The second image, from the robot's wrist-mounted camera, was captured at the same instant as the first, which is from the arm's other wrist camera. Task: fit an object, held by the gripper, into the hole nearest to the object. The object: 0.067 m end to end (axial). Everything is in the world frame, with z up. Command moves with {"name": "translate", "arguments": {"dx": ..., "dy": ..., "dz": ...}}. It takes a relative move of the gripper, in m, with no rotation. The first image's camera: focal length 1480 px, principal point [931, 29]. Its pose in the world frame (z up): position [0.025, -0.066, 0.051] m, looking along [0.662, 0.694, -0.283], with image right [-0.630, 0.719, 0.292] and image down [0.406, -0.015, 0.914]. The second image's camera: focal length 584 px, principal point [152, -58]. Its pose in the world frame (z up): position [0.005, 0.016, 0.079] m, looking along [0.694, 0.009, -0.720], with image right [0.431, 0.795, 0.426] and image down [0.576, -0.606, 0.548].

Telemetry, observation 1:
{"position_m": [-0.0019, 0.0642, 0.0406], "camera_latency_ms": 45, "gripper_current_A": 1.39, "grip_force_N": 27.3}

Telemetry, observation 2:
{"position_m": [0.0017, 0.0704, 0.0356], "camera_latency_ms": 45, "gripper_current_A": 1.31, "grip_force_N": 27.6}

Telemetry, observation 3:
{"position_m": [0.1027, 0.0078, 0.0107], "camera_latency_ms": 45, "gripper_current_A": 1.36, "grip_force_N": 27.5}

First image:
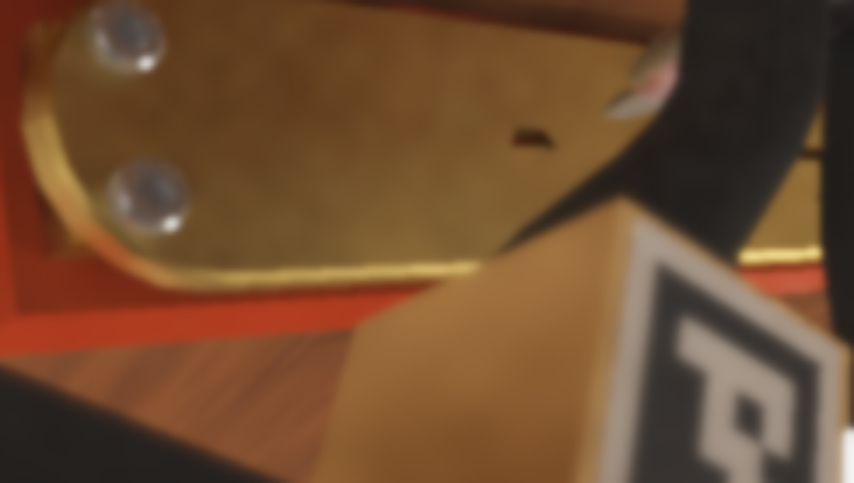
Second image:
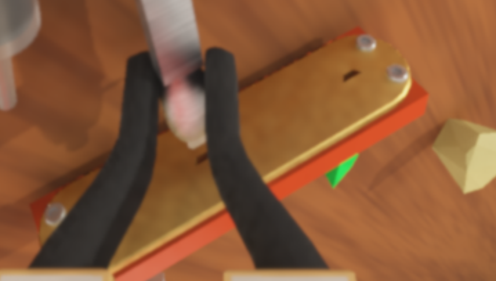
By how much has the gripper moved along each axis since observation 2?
[0.1010, -0.0626, -0.0249]

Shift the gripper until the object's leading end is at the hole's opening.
{"name": "translate", "arguments": {"dx": 0.0096, "dy": -0.0018, "dz": -0.0018}}
